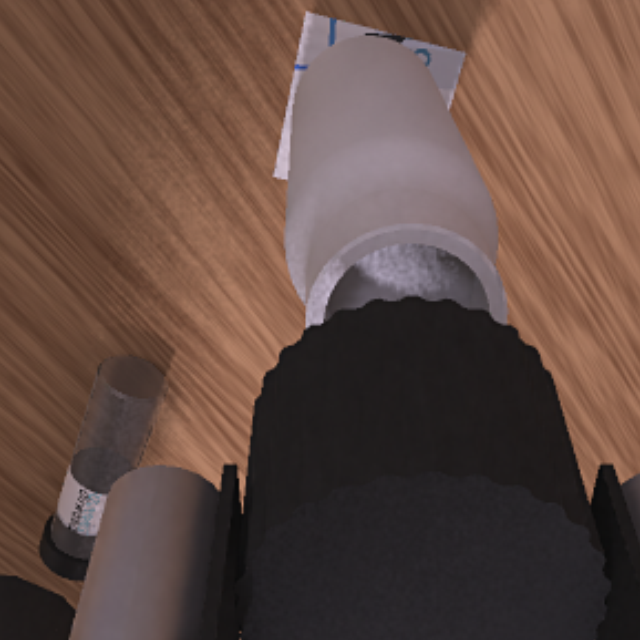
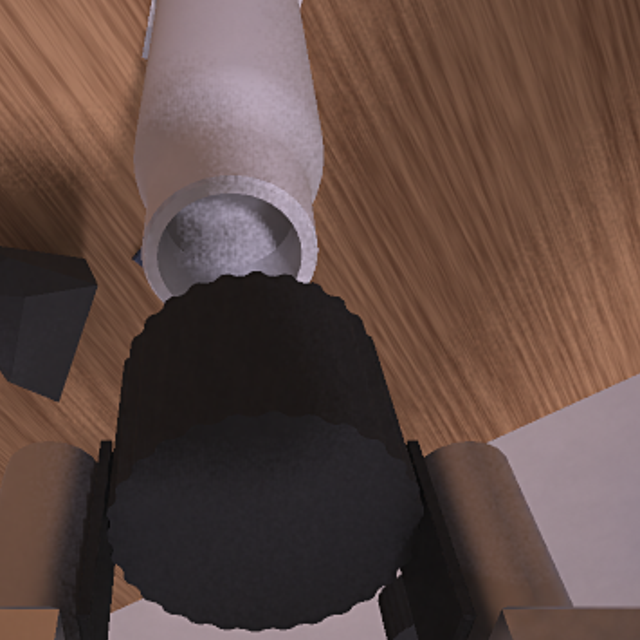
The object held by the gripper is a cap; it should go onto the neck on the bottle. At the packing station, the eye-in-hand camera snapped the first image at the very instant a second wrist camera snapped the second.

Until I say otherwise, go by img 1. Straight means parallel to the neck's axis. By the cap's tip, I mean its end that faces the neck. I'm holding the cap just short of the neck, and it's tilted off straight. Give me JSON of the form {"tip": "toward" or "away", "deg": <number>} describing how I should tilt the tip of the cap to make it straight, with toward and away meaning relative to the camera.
{"tip": "away", "deg": 6}
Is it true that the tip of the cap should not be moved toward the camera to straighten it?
Yes
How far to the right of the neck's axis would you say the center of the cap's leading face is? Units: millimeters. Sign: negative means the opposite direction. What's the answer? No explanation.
-2.5
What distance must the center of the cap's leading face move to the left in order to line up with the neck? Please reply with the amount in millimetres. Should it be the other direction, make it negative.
-2.5
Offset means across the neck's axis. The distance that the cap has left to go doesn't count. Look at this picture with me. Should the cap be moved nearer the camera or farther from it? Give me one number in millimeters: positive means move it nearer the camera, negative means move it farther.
-1.0 mm
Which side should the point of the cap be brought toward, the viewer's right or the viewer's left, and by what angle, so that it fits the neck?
The viewer's left, 3°
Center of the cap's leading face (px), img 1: [404, 429]
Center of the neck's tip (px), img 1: [406, 324]
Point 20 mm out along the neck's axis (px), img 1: [420, 396]
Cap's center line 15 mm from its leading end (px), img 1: [412, 522]
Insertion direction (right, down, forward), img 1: [-0.02, -0.58, 0.82]
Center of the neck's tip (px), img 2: [229, 260]
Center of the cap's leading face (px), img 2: [249, 387]
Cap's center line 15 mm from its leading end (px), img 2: [256, 462]
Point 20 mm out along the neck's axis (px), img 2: [229, 342]
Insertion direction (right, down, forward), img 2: [0.02, -0.75, 0.66]
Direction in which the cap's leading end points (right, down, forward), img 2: [0.00, -0.67, 0.74]
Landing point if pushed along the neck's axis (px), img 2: [245, 263]
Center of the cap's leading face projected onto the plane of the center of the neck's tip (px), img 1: [387, 321]
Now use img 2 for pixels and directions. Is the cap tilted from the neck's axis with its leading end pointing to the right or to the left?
Left
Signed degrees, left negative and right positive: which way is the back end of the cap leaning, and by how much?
+2°
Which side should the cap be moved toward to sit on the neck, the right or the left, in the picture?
left
